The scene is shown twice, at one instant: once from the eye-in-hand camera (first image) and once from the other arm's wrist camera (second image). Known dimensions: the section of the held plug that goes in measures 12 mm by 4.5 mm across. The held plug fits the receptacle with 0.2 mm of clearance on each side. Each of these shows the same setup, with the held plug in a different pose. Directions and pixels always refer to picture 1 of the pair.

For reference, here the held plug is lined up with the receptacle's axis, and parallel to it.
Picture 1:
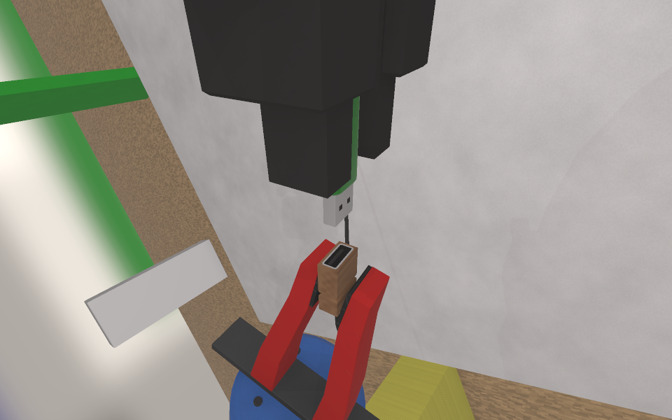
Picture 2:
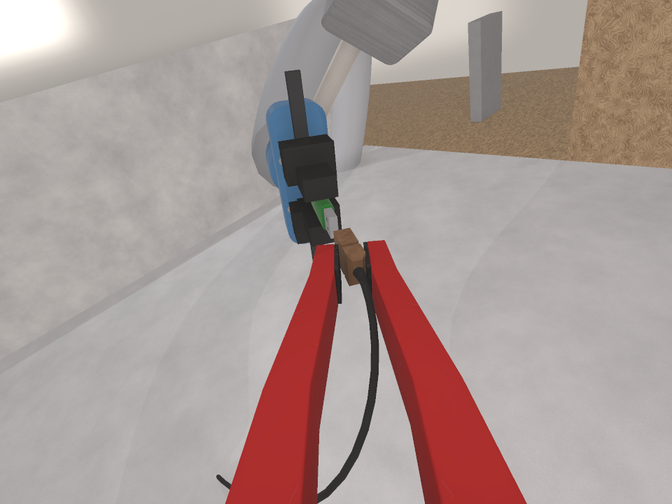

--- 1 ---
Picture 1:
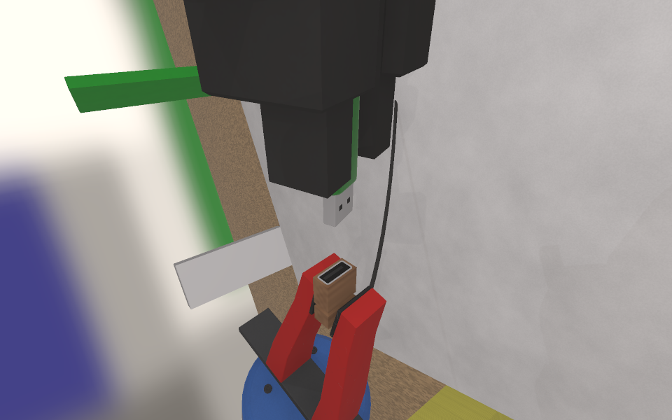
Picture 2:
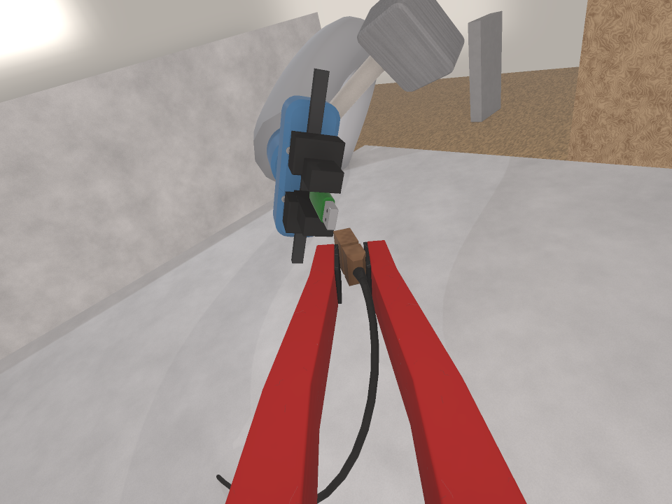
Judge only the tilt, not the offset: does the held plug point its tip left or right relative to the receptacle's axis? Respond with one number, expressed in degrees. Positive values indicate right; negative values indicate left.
0.0

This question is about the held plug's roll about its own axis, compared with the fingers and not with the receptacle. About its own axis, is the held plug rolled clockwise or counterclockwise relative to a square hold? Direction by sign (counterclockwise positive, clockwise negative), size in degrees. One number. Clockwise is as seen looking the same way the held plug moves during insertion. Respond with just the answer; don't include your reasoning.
0.0

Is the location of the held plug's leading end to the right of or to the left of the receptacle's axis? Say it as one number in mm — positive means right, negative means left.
+1.1

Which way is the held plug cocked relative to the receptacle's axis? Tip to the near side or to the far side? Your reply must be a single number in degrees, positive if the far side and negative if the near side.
0.0
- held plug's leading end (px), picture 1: (338, 216)
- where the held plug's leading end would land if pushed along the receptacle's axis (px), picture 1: (338, 274)
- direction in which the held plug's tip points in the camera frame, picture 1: [0.00, 0.85, 0.52]

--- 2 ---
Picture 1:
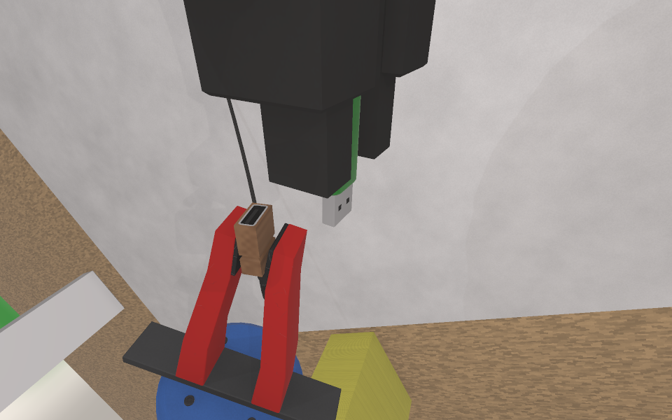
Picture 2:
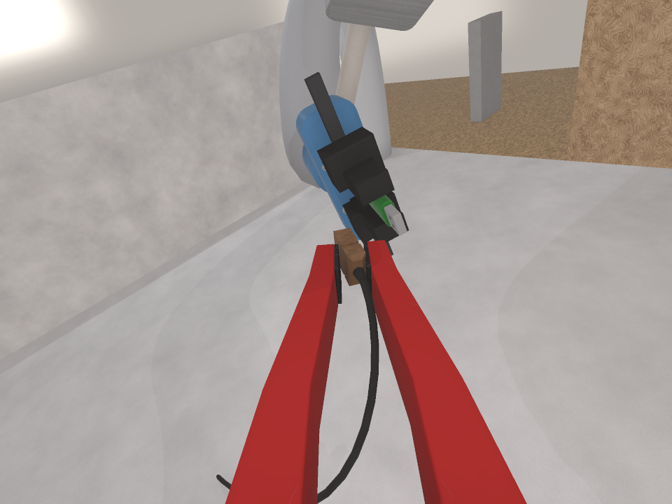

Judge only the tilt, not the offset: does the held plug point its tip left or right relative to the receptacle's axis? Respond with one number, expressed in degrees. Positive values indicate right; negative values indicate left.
0.0

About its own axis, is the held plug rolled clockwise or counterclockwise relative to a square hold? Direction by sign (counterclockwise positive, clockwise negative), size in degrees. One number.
0.0

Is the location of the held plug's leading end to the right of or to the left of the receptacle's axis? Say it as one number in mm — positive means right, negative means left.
+28.4

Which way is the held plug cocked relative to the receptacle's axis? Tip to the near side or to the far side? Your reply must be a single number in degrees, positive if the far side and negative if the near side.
0.0
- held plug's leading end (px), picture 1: (337, 216)
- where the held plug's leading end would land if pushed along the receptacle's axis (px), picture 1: (337, 227)
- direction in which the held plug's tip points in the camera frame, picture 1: [-0.02, 0.85, 0.53]
